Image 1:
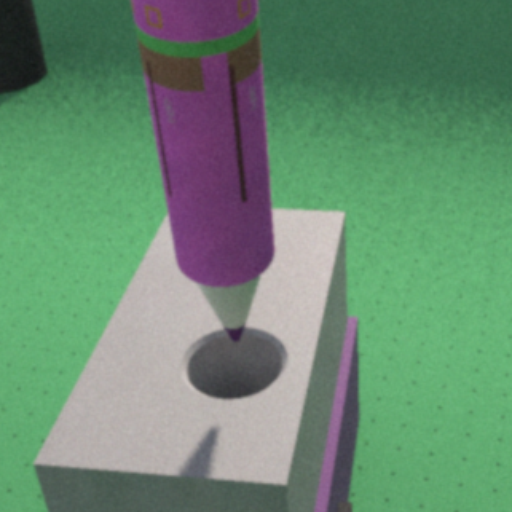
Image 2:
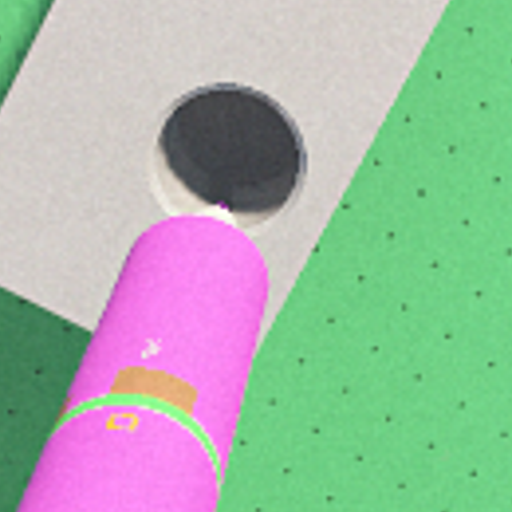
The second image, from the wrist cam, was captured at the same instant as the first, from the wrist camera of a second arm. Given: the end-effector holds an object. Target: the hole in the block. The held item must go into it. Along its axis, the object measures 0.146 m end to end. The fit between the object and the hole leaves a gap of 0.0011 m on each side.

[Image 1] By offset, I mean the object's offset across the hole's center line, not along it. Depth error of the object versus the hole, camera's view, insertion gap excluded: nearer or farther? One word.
nearer
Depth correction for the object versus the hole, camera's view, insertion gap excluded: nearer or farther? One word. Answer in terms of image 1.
farther
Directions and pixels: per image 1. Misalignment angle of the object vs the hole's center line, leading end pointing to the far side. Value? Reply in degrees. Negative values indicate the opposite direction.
8
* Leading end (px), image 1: [236, 338]
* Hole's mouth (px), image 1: [234, 361]
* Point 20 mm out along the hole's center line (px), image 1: [225, 286]
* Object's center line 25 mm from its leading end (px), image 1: [225, 248]
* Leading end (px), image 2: [220, 208]
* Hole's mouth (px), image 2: [226, 162]
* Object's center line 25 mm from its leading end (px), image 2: [195, 285]
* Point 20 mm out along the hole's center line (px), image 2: [211, 196]
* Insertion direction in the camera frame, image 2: [0.01, -0.24, 0.97]
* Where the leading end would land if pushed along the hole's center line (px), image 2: [227, 191]
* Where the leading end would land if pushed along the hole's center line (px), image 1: [240, 373]
